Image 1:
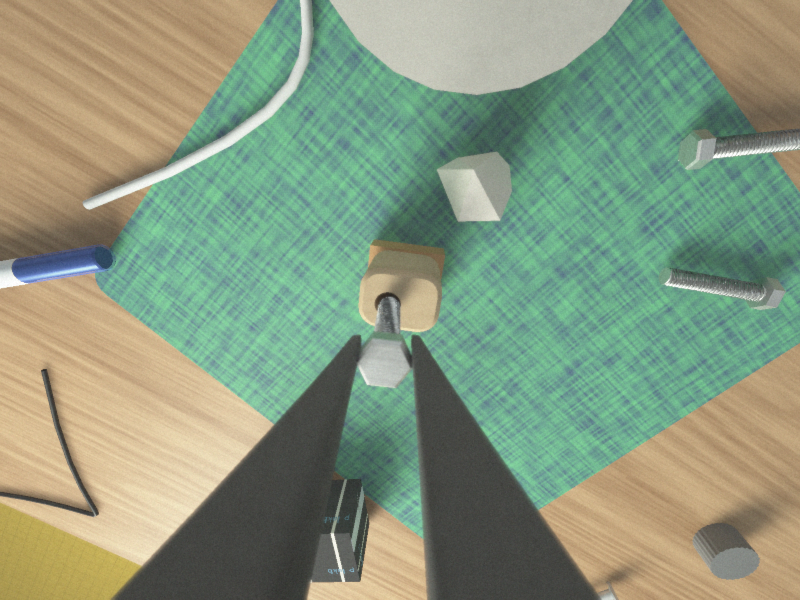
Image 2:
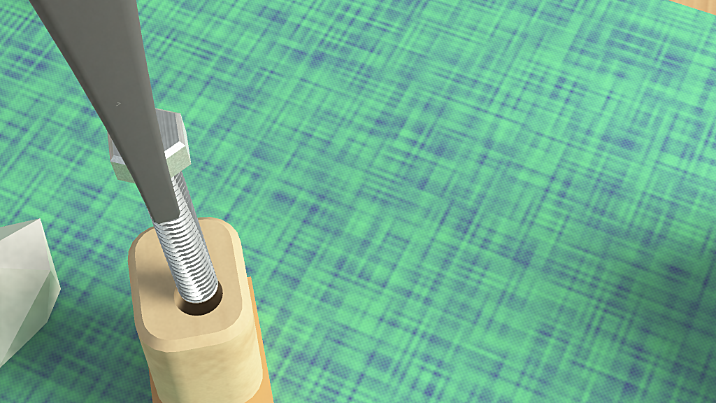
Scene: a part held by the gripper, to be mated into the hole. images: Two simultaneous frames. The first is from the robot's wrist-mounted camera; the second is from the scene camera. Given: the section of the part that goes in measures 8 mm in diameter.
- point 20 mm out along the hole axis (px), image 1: (381, 327)
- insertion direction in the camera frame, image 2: [0.01, 0.57, 0.82]
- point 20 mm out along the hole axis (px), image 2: (185, 239)
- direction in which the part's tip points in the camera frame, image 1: [0.00, -0.28, 0.96]
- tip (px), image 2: (198, 287)
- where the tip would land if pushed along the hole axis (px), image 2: (199, 290)
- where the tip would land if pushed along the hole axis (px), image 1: (389, 305)
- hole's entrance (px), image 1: (387, 304)
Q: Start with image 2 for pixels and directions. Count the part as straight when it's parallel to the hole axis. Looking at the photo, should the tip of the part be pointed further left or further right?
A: It should be pointed further left.
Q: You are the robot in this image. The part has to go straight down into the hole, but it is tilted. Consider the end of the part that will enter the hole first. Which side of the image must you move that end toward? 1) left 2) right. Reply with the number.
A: 1
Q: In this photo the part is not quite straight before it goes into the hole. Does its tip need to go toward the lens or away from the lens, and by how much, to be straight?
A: Away from the lens, 3°
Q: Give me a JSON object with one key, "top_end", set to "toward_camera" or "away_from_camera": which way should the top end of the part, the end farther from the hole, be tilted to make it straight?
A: {"top_end": "toward_camera"}
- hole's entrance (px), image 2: (198, 294)
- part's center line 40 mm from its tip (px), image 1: (385, 353)
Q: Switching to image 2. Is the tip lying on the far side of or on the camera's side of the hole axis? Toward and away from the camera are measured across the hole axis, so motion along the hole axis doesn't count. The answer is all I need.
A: far side
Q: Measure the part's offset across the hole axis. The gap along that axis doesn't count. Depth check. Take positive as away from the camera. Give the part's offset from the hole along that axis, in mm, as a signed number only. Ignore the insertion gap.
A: +1
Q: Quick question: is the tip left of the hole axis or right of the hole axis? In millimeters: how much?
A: 0 mm
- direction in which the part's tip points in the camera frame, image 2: [0.08, 0.60, 0.80]
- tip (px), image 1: (389, 307)
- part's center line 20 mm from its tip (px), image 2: (177, 228)
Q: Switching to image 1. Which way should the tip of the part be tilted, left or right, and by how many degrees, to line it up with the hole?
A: Right, 3 degrees
